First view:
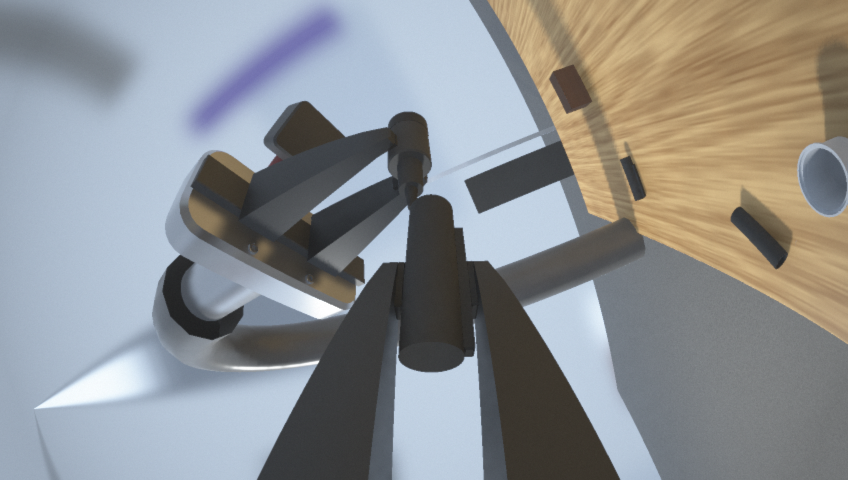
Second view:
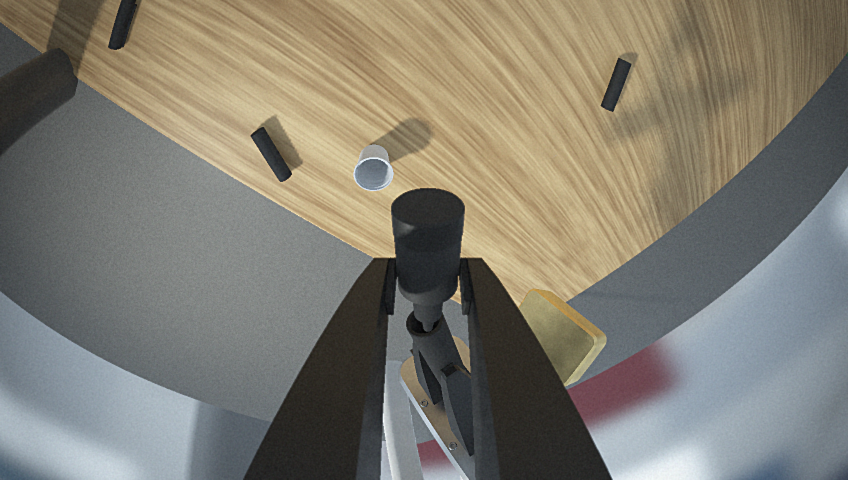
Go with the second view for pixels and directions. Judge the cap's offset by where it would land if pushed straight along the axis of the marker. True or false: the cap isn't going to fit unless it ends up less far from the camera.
True

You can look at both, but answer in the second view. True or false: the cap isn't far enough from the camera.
False

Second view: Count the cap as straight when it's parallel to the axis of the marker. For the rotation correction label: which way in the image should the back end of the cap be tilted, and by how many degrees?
Left, 15°

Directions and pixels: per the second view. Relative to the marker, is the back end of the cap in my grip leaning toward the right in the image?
Yes

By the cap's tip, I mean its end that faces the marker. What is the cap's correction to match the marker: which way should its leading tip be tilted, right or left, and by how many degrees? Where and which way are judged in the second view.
Right, 15 degrees

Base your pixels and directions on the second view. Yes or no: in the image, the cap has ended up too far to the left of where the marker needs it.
Yes

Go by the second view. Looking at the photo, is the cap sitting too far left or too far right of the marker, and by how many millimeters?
Too far left, 1.1 mm

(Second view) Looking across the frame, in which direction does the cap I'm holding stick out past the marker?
To the left.

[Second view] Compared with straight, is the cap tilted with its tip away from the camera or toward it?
It's tilted with its tip toward the camera.
